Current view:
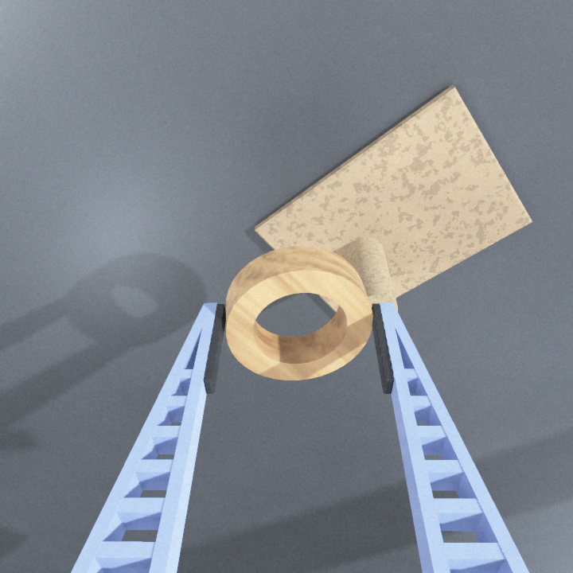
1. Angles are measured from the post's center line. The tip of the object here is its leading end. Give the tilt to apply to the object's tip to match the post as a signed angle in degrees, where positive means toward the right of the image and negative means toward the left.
+6.7°

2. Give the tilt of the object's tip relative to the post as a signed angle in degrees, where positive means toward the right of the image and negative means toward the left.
-6.7°

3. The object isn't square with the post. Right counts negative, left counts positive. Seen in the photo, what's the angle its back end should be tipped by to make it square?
6.7°

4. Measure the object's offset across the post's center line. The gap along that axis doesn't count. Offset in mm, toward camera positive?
12.9 mm

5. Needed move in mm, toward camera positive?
-12.9 mm

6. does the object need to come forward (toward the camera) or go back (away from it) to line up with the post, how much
back, 12.9 mm

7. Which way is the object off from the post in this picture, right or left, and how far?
Left, 20.6 mm

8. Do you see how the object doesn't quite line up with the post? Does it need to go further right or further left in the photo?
It needs to go further right.
